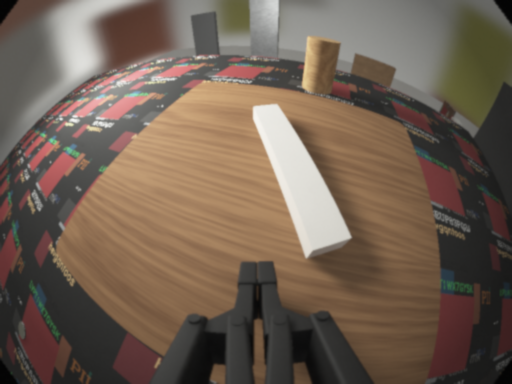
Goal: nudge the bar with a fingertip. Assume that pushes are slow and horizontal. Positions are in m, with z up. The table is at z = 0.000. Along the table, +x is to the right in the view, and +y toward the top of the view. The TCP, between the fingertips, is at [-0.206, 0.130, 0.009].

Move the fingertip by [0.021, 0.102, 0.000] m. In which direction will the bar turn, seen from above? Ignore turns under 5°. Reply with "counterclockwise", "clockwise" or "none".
none

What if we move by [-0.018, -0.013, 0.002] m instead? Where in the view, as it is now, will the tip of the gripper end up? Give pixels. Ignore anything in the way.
[225, 299]

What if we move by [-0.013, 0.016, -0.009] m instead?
[238, 258]

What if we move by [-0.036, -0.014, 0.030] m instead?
[176, 294]

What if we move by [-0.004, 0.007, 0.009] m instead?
[250, 265]
